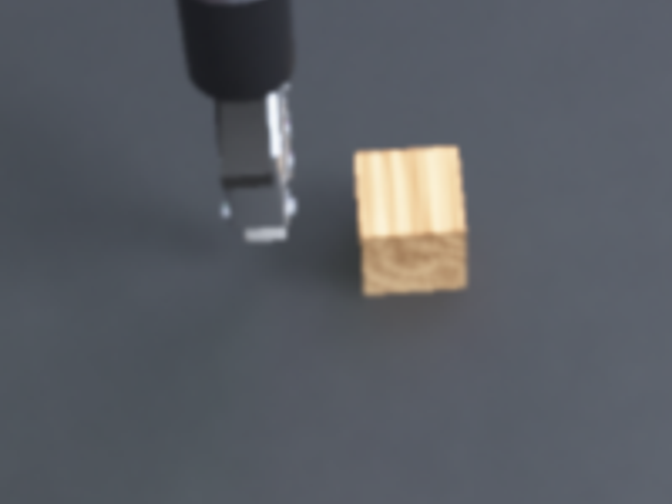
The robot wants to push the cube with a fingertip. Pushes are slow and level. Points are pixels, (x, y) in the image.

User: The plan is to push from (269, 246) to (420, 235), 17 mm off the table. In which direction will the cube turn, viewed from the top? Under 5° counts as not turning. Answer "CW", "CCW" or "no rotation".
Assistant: CCW

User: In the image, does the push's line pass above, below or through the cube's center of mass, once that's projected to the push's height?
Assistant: Below it

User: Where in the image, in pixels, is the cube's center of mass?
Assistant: (410, 221)
